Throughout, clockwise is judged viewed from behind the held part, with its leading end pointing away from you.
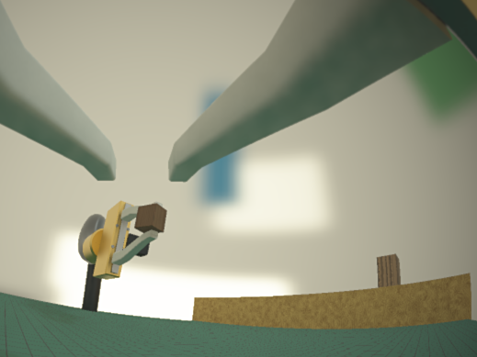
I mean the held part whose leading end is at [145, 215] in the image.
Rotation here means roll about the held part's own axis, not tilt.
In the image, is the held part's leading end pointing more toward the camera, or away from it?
Toward
